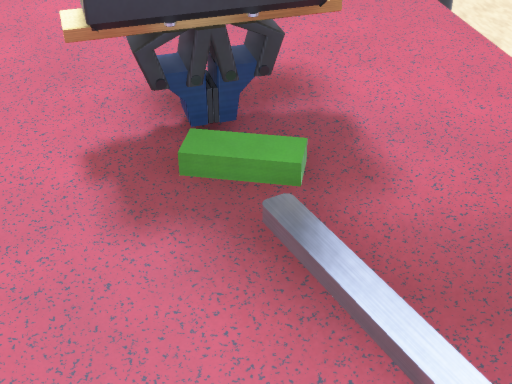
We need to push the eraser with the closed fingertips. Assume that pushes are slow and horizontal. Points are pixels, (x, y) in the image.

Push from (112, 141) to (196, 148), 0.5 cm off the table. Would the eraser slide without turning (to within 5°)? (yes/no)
yes
